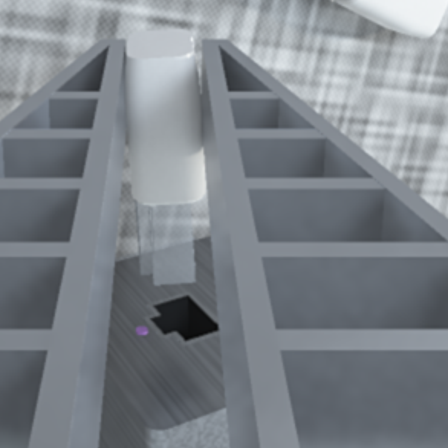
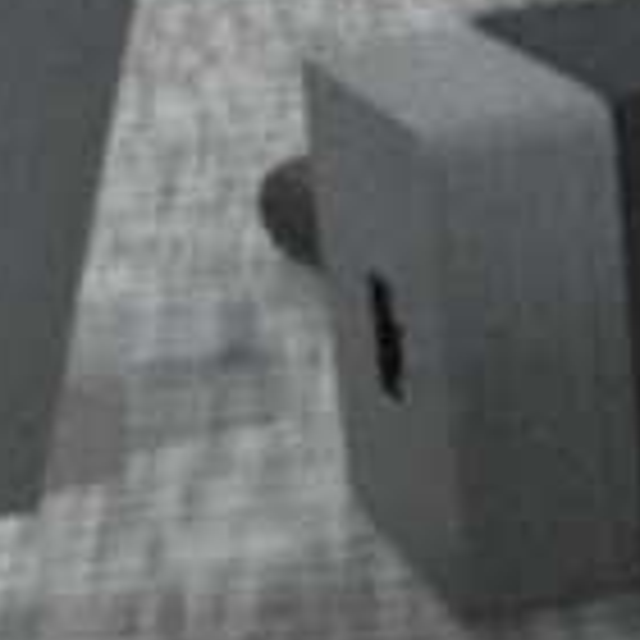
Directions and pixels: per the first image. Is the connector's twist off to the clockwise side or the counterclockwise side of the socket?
clockwise

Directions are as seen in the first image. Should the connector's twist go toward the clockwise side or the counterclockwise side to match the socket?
counterclockwise

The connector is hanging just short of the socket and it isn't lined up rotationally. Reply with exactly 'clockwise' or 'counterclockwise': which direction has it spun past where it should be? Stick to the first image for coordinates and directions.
clockwise

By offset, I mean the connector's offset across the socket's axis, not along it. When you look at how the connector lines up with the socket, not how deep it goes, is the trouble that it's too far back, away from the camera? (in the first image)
No

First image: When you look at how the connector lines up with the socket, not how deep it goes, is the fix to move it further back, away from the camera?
Yes

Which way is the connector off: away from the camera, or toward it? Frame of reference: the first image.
toward

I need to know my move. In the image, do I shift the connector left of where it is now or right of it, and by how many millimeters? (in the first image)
Right of it, 2 mm

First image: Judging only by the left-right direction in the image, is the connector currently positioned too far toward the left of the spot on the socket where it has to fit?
Yes

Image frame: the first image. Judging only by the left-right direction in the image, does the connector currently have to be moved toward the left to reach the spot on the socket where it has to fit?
No

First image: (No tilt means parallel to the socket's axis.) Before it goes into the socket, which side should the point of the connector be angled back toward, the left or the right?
It should be angled back toward the left.

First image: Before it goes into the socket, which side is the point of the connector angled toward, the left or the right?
It's angled toward the right.
